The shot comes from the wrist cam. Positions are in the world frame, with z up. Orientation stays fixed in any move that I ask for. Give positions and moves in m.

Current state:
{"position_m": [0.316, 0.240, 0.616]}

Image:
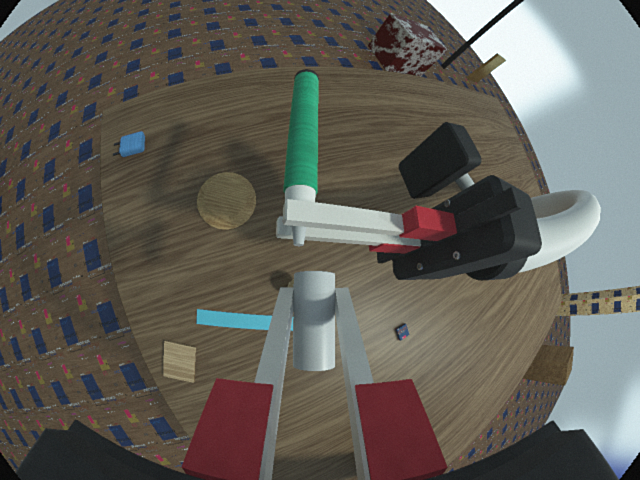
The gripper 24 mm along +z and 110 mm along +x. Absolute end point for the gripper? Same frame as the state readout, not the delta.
[0.426, 0.240, 0.640]
